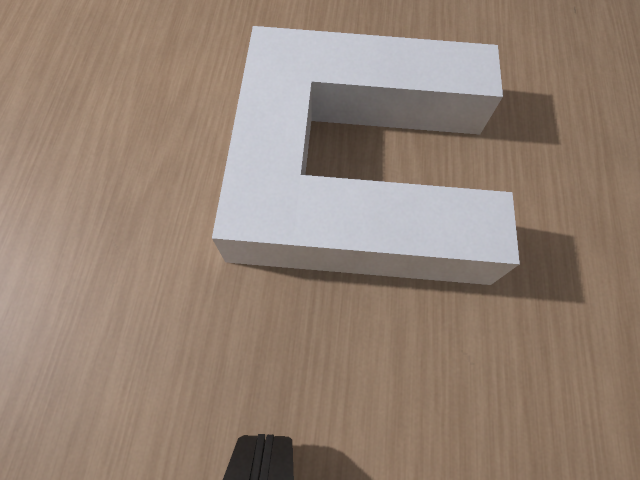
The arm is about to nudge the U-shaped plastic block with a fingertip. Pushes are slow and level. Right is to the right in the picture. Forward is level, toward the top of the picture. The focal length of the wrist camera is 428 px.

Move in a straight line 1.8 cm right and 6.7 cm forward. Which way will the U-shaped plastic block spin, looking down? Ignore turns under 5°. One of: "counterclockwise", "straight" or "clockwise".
straight

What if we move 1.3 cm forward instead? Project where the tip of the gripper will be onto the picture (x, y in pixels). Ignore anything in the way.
[268, 388]

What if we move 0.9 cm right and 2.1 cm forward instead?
[307, 354]
